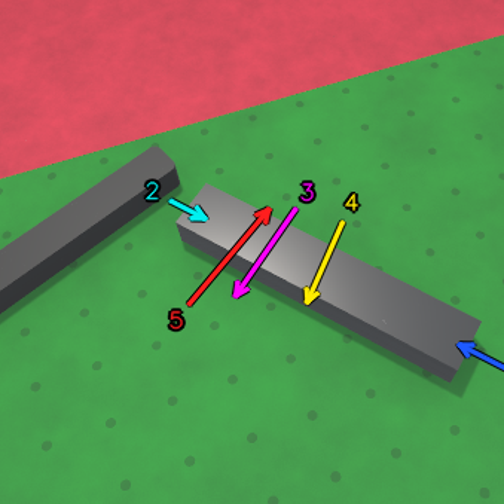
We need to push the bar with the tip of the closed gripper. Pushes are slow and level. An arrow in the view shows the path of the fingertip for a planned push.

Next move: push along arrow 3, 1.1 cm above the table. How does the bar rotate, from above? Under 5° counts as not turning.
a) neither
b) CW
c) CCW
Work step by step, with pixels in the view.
The push goes from (295, 209) to (235, 295).
In the view, it goes mostly down.
The center of mass is at (322, 278).
The push's line passes left of the center of mass.
Pushing down, left of the center of mass, turns it counterclockwise.
Answer: c
